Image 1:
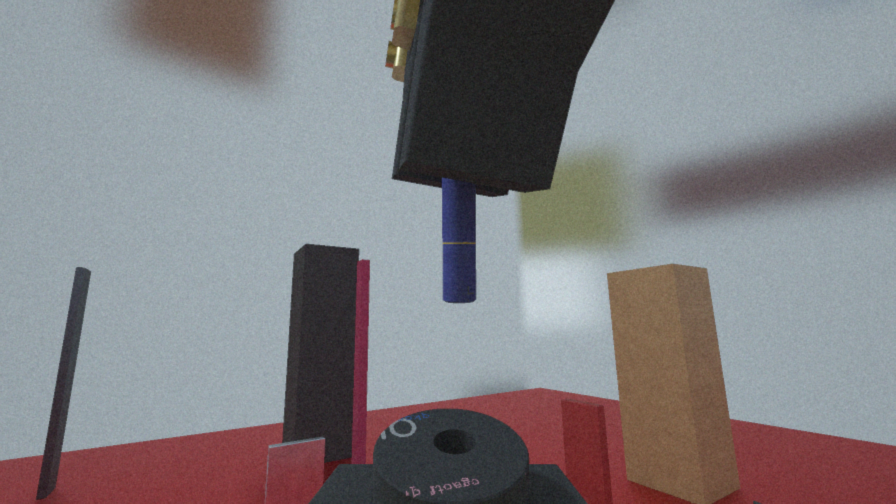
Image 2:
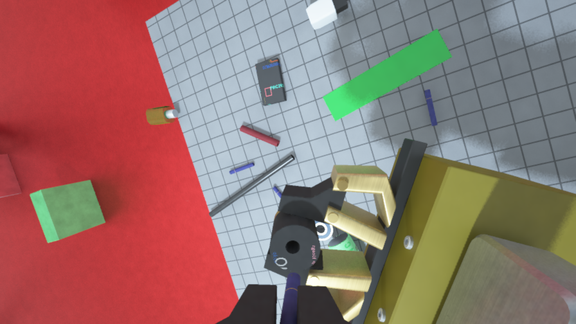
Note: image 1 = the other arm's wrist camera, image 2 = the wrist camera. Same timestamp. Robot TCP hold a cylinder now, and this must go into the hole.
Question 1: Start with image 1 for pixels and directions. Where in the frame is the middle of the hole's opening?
[454, 441]

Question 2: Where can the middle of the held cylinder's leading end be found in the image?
[459, 301]

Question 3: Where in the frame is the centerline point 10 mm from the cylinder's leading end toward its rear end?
[459, 228]

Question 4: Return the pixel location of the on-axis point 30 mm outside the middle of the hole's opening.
[460, 231]

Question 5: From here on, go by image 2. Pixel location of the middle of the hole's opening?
[292, 247]

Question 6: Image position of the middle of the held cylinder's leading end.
[293, 278]

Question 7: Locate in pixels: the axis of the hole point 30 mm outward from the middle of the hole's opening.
[293, 298]

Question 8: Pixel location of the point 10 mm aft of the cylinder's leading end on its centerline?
[291, 299]

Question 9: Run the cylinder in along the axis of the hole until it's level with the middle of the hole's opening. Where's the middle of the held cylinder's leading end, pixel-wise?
[293, 247]

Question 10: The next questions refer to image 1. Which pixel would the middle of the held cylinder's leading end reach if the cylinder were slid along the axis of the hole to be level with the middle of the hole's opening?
[455, 442]

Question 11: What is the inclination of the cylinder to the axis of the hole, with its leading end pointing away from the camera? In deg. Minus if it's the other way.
-5

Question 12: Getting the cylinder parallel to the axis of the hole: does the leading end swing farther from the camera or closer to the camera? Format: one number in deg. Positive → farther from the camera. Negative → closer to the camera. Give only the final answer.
5

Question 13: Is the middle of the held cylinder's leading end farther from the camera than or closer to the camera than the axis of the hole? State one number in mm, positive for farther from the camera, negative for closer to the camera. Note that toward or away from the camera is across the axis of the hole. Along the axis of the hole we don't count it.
-0.2

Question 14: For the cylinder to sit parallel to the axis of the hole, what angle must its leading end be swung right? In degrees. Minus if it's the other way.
-2

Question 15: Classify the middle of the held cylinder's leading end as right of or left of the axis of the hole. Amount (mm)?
0.1 mm right

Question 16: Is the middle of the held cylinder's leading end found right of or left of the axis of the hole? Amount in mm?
0.1 mm right
